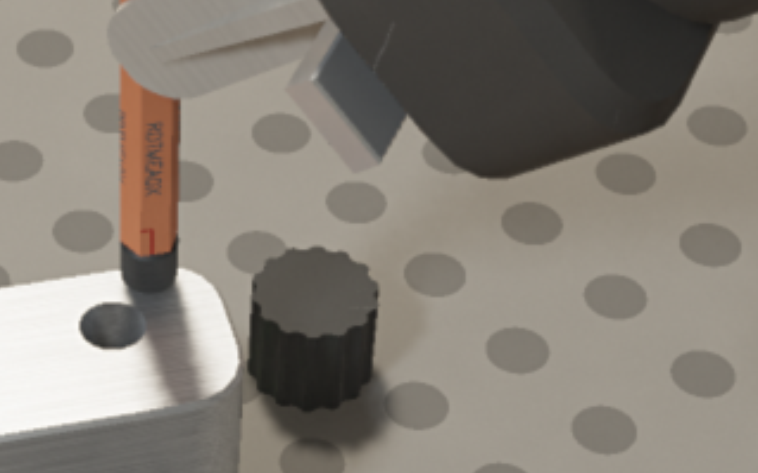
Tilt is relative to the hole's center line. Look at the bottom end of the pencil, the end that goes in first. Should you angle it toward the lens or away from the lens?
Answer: toward
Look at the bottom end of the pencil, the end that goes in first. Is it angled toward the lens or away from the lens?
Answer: away
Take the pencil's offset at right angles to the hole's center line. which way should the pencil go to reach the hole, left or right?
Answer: left
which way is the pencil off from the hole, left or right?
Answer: right
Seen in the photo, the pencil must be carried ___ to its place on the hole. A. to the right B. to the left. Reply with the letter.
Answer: B
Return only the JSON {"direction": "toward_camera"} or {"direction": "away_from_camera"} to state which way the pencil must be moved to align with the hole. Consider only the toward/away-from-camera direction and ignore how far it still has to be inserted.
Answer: {"direction": "toward_camera"}
